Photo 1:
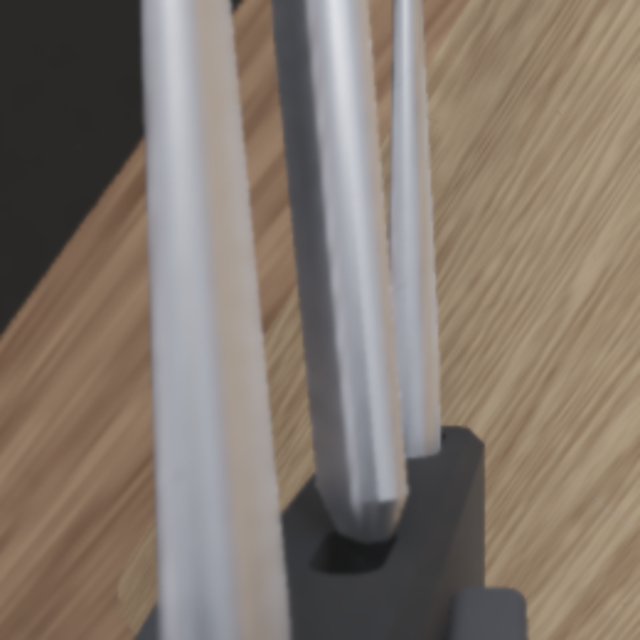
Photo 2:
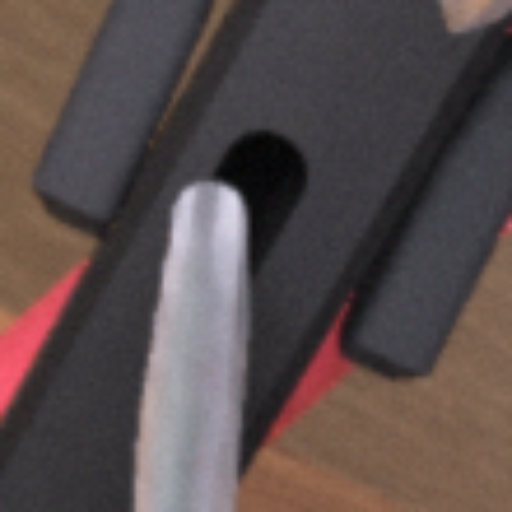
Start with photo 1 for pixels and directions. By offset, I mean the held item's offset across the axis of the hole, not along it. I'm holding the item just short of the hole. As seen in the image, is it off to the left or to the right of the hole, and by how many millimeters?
To the right, 1 mm
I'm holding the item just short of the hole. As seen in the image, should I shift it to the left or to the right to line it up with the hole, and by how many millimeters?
To the left, 1 mm
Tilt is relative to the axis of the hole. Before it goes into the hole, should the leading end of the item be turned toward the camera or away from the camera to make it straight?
away
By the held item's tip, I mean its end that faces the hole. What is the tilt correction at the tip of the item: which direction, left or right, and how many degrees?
Left, 3°
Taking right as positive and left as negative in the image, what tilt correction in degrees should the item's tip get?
-3°
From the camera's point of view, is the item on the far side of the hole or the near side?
The far side
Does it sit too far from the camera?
Yes.
